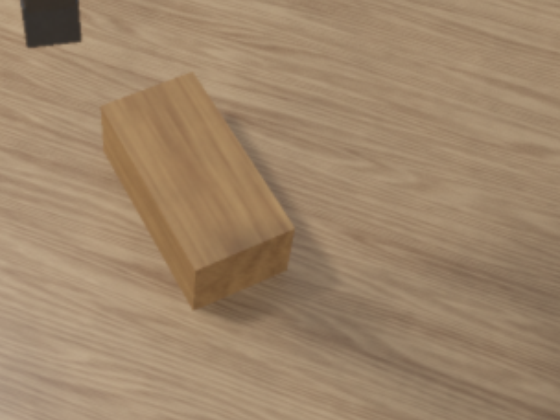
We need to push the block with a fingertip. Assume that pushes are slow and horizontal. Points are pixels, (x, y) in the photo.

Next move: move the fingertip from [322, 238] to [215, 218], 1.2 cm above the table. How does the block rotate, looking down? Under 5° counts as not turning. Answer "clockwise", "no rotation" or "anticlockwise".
clockwise
